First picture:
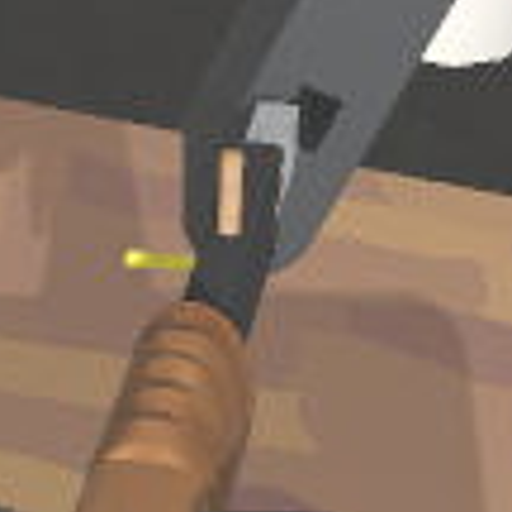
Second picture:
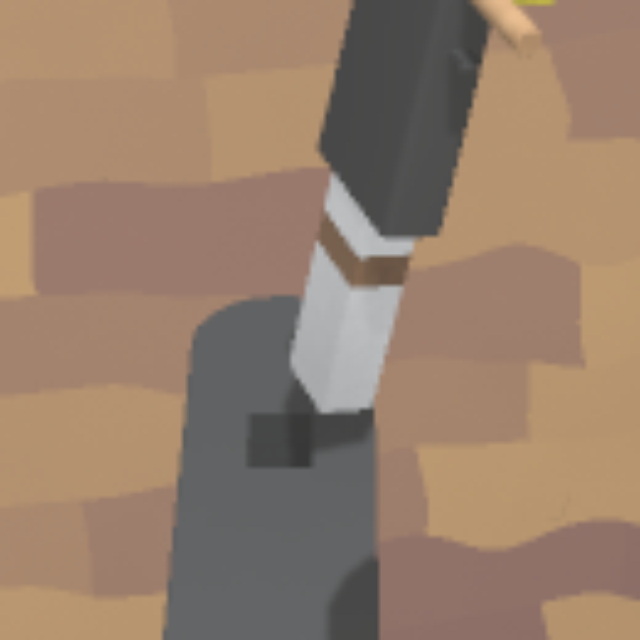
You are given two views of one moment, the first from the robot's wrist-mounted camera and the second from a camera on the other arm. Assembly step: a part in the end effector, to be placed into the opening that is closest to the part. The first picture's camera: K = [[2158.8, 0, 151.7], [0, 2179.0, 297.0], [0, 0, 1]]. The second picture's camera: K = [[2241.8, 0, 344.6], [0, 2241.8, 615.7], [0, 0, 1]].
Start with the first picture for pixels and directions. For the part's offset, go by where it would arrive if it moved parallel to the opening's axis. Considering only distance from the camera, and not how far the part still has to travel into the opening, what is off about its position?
It is too close to the camera

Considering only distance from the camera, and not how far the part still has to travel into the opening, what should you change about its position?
Move it farther from the camera

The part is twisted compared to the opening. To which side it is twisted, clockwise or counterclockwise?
Counterclockwise

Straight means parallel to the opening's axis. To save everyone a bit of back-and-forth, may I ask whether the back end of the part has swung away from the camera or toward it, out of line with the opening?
Toward

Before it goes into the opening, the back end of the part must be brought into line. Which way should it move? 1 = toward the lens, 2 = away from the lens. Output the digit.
2

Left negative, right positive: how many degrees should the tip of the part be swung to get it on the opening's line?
-9.2°

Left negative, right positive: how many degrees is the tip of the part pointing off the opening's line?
9.2°

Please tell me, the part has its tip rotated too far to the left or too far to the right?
Too far to the right.

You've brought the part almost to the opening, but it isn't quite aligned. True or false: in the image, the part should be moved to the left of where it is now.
False

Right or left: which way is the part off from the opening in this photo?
It's off to the left.
